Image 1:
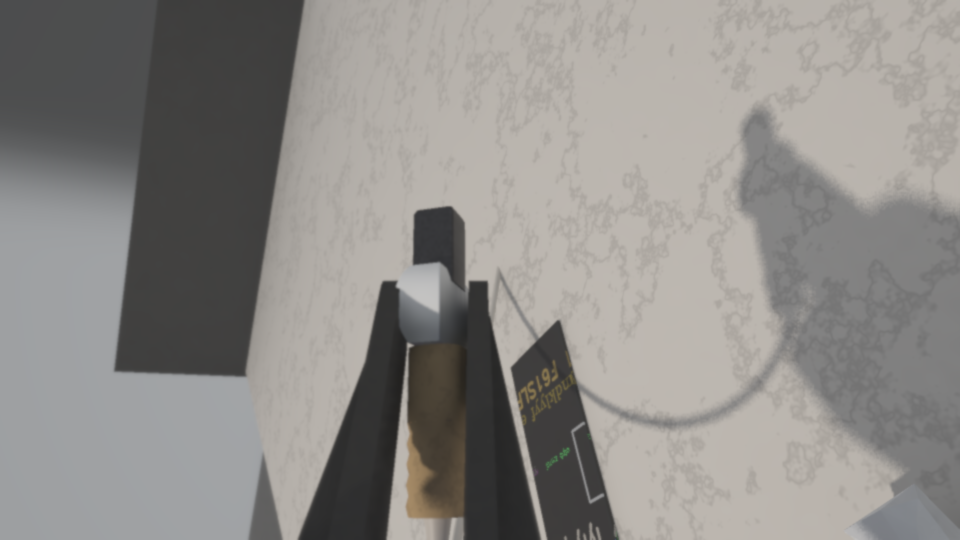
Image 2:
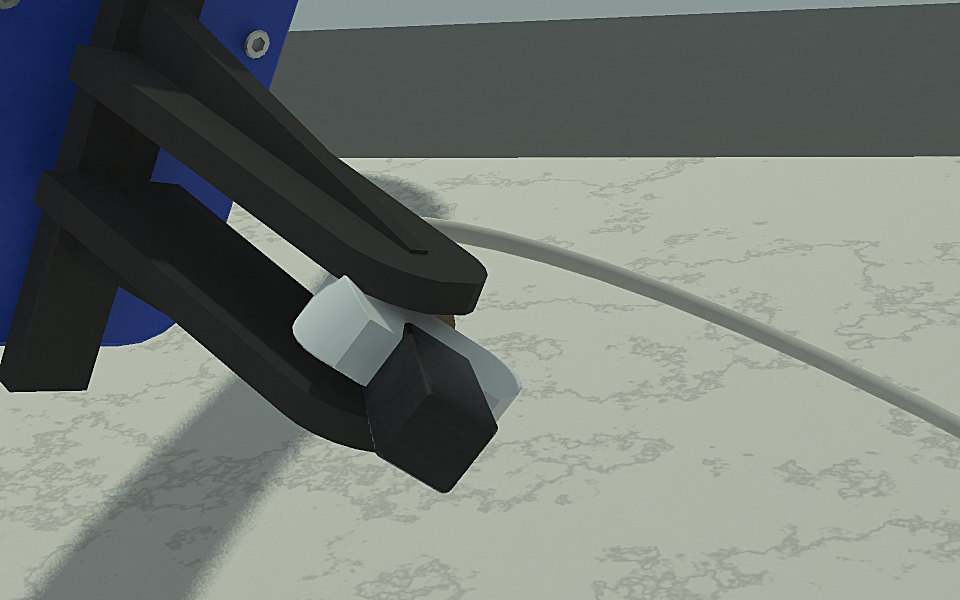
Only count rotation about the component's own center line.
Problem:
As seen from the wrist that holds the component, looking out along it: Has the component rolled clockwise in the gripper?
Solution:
No

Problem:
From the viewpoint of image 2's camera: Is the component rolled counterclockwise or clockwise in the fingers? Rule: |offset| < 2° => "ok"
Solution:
Clockwise

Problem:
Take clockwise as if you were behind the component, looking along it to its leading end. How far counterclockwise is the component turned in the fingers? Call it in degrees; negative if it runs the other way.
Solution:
17

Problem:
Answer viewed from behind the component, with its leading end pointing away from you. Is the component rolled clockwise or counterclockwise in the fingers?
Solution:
Counterclockwise
